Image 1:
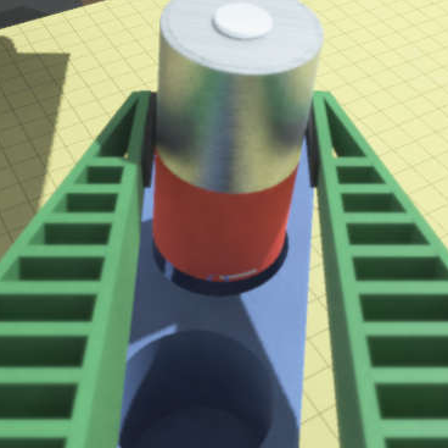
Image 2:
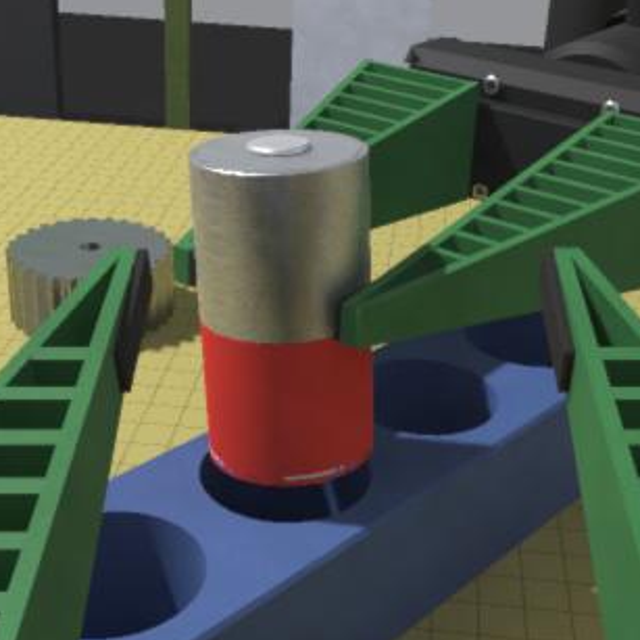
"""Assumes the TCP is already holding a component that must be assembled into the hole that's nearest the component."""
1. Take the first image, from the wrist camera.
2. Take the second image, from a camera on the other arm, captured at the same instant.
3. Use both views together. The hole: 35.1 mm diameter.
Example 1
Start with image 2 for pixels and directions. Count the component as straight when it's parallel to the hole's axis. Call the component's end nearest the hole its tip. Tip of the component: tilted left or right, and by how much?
Right by 4.0°
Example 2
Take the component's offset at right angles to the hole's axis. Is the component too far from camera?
Yes
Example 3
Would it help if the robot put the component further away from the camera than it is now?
No
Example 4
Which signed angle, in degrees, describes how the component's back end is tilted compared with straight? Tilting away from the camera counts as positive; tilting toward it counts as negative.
+3.7°
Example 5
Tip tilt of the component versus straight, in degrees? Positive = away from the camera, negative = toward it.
-3.7°
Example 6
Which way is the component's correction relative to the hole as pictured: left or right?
Left
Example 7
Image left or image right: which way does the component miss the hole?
Image right
